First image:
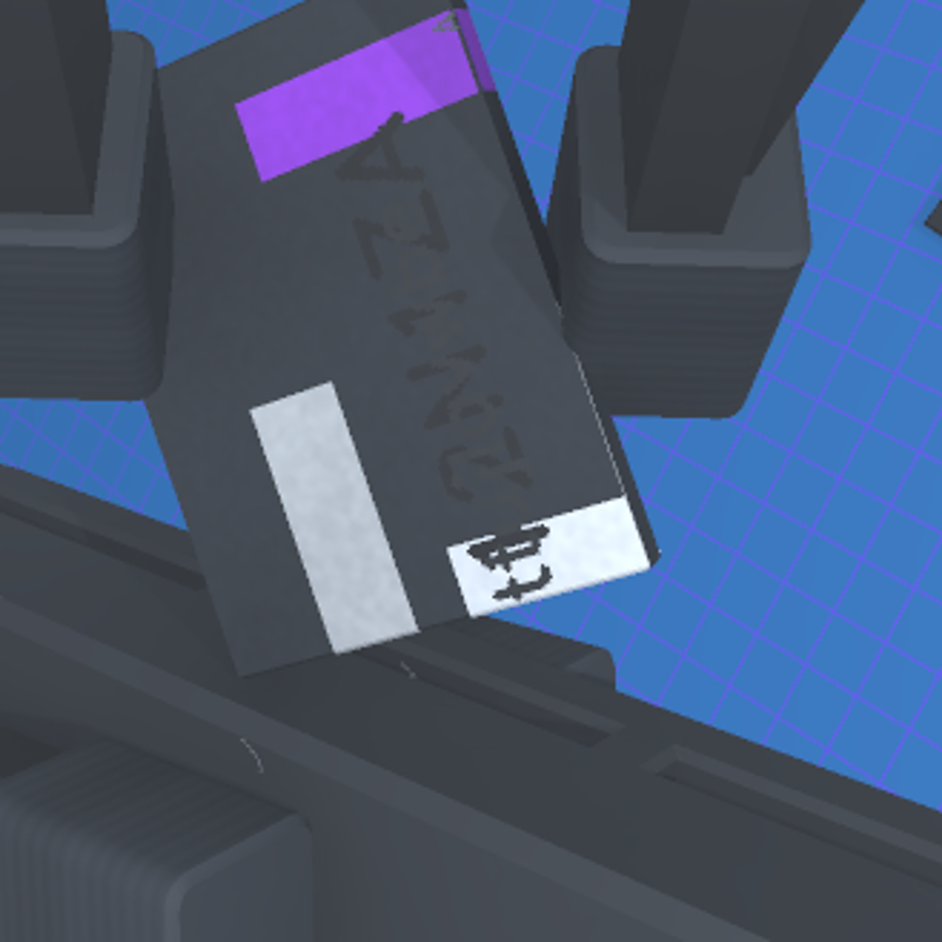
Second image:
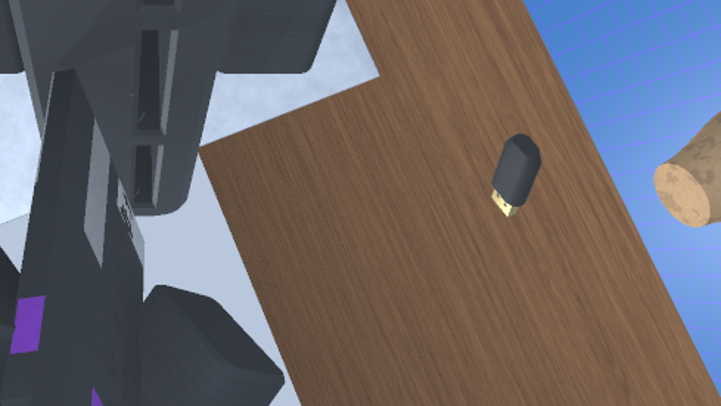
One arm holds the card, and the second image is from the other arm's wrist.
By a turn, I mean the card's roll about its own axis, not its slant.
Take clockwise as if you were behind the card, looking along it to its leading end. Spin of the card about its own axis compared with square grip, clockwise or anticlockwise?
Clockwise

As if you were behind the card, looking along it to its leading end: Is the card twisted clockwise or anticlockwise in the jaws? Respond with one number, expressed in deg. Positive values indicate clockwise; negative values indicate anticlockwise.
26

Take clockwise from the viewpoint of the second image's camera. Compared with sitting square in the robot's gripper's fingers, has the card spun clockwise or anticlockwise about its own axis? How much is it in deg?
26 degrees clockwise

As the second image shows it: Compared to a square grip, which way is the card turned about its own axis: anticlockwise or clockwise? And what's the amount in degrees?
26 degrees clockwise
